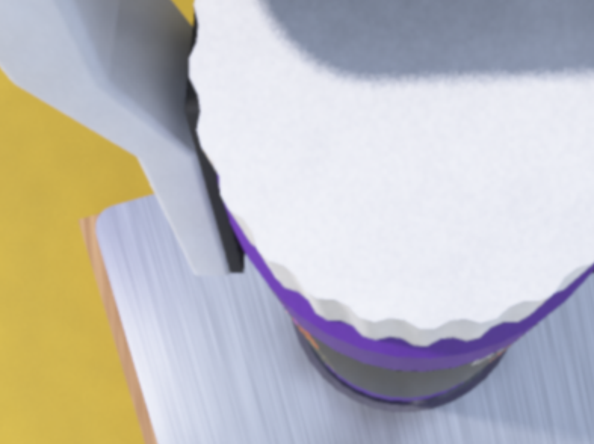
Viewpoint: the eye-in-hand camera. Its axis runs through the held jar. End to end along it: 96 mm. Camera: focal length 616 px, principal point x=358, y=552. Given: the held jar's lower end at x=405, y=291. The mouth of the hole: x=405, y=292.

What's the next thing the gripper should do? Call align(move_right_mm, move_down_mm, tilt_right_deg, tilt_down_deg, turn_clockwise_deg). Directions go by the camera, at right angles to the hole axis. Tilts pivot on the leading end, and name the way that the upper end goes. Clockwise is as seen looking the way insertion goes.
align(0.0, 0.0, 1, -1, 0)
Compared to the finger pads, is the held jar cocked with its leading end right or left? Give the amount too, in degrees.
Right, 2.4°
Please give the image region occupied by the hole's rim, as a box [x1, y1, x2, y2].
[296, 174, 515, 404]
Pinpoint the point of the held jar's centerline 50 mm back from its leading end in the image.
x=415, y=222
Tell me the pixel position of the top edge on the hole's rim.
x=406, y=174
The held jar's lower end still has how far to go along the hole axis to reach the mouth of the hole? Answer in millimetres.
Unclear when looking along the axis: roughly 0 to 8 mm. A look from the side would help.
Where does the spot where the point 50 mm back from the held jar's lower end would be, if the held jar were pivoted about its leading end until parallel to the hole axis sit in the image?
x=422, y=215
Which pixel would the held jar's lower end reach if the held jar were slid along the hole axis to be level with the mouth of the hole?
x=405, y=292
